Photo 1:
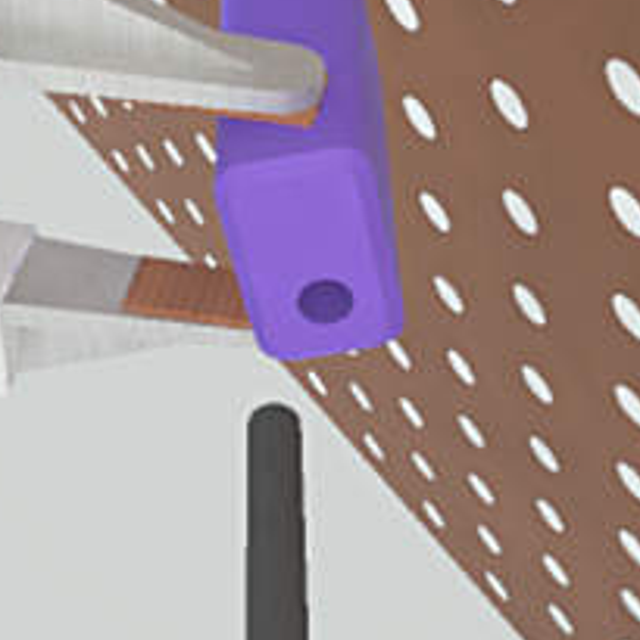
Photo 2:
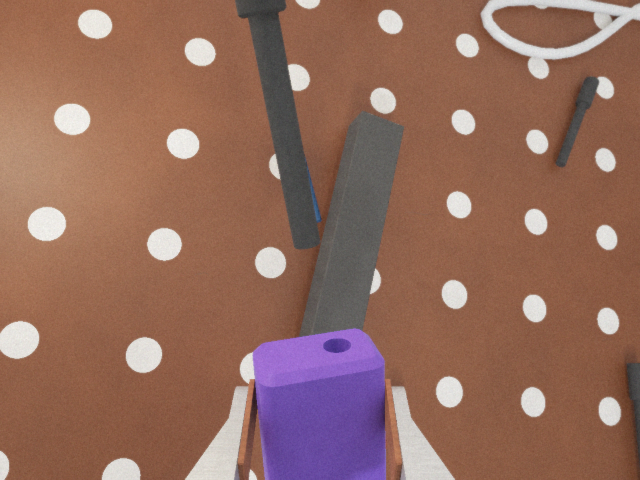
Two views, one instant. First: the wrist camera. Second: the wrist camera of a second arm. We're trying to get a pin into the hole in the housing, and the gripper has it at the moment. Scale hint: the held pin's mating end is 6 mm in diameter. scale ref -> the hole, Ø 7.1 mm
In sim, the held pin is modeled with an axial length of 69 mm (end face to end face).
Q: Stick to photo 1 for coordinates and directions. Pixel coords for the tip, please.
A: [274, 425]
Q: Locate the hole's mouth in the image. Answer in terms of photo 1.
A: [325, 302]
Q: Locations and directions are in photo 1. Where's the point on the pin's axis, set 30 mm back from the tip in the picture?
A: [276, 604]
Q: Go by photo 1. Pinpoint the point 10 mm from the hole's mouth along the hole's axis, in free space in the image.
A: [327, 352]
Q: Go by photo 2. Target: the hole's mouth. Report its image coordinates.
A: [337, 345]
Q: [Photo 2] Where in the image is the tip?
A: [307, 244]
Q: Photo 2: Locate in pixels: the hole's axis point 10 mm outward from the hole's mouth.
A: [335, 309]
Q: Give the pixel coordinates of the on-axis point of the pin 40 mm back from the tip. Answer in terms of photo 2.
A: [271, 56]
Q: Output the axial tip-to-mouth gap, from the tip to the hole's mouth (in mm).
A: 29.5 mm
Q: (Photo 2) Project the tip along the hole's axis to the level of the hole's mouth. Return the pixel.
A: [314, 360]
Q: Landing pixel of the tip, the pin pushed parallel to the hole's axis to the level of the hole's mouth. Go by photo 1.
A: [273, 265]
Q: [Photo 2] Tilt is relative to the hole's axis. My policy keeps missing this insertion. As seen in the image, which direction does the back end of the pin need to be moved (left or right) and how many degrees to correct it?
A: Right, 7 degrees
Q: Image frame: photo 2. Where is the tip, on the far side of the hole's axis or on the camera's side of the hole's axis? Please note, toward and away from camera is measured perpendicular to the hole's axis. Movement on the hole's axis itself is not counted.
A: camera's side
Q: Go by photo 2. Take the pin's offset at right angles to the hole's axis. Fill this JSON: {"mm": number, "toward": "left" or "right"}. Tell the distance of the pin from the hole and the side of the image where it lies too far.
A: {"mm": 5.7, "toward": "left"}
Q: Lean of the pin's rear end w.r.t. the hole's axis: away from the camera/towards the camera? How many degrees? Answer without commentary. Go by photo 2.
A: 0°
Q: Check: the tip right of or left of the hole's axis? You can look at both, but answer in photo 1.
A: left
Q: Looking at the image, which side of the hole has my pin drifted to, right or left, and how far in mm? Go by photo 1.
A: Left, 6.3 mm
